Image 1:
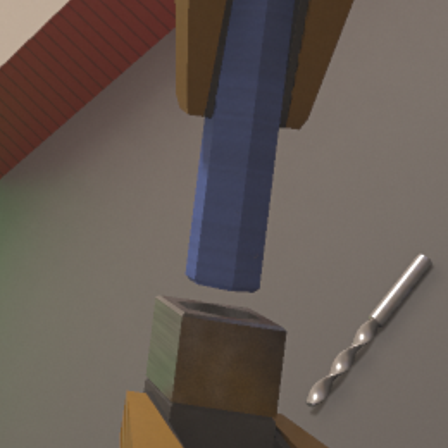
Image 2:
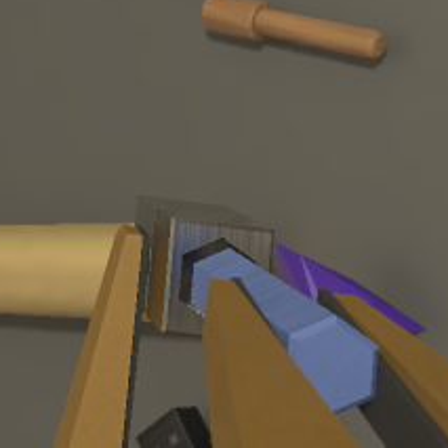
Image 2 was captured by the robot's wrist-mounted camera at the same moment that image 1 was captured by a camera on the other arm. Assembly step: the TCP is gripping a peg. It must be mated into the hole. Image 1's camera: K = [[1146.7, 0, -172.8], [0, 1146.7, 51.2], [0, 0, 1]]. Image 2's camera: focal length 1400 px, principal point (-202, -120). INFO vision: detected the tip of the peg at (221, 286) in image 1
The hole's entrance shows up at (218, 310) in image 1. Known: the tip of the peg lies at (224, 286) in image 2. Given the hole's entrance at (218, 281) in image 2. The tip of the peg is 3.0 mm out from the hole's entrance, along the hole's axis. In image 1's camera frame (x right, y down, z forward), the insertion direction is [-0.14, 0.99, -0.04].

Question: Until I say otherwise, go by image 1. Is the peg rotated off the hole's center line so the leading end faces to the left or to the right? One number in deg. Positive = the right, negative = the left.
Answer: 0
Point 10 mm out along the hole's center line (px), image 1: (228, 230)
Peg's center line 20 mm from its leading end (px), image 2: (271, 321)
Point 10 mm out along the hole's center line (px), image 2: (239, 297)
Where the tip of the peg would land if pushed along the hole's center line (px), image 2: (218, 281)
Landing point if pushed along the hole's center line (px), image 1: (218, 310)
